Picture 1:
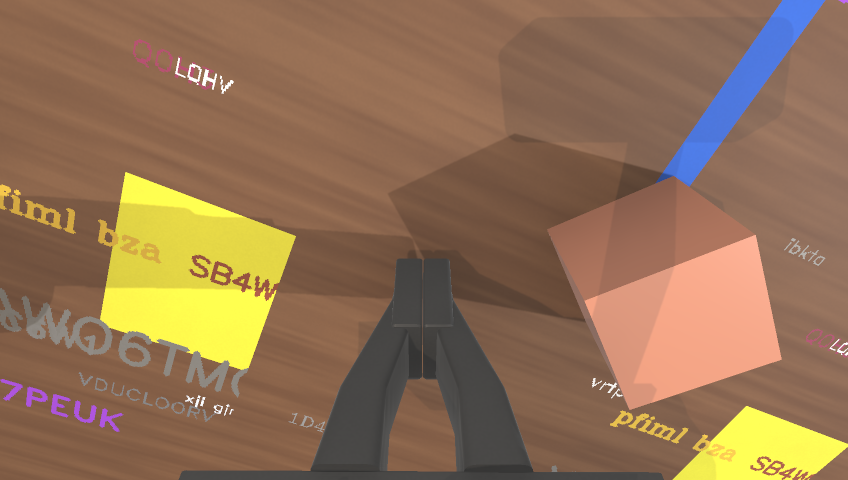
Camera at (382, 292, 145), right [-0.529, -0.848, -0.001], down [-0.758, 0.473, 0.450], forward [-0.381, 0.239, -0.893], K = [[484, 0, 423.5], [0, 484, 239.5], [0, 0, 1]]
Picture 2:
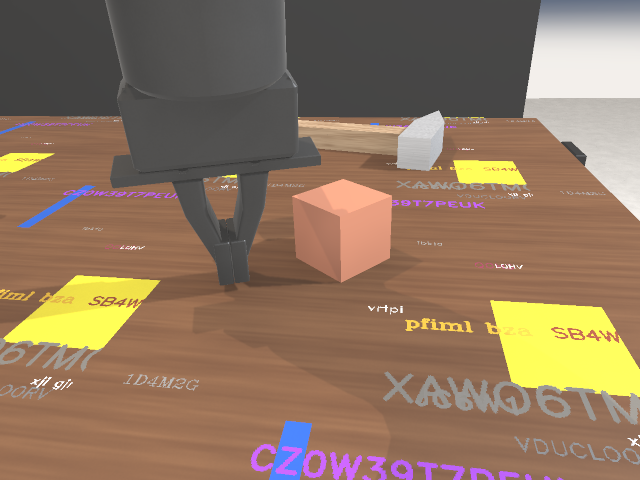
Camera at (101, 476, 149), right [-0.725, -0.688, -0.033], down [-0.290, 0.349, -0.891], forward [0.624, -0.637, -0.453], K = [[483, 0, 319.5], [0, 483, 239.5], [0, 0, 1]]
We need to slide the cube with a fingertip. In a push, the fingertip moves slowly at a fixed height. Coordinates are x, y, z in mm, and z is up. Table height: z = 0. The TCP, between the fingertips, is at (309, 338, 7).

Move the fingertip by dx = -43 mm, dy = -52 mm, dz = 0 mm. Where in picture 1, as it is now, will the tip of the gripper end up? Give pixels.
(617, 307)

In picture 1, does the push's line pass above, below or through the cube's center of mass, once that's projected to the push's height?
Below it

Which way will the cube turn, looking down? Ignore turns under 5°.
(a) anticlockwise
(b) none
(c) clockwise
a

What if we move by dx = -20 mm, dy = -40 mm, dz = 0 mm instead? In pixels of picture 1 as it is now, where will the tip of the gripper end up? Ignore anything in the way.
(558, 273)

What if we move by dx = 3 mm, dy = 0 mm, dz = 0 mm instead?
(417, 278)

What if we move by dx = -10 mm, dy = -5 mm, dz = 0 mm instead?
(451, 298)
